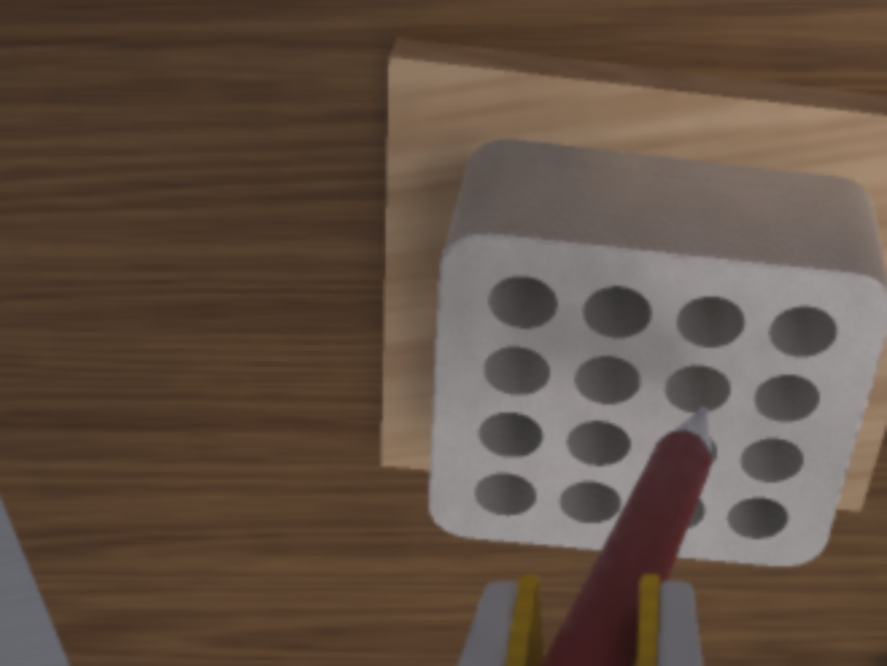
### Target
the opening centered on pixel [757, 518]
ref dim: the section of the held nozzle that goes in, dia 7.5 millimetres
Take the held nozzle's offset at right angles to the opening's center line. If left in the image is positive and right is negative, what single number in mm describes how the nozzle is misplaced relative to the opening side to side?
+8.1 mm
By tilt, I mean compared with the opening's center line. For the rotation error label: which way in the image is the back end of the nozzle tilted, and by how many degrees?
Left, 8°
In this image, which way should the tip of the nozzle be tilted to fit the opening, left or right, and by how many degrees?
Left, 8 degrees
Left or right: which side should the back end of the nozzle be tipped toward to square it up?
Right
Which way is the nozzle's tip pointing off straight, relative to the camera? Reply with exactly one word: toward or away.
away
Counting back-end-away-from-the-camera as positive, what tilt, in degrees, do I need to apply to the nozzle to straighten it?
28 degrees
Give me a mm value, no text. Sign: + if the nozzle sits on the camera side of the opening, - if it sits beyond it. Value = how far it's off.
33.6
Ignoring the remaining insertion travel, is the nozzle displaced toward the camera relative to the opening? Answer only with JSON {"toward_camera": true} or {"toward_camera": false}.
{"toward_camera": true}
